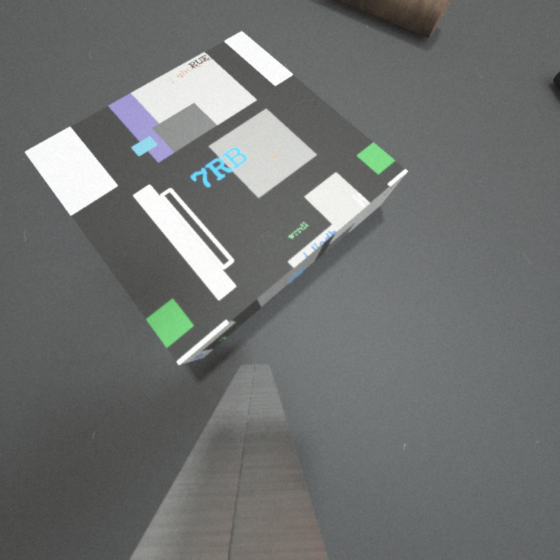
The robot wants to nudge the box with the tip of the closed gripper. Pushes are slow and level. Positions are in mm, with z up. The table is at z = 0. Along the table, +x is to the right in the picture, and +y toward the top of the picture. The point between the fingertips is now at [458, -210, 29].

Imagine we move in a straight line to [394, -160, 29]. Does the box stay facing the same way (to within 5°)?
No.

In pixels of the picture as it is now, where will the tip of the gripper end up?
[136, 266]

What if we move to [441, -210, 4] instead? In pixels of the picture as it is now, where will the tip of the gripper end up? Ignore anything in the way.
[230, 361]

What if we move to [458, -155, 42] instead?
[256, 247]

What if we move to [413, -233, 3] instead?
[178, 404]
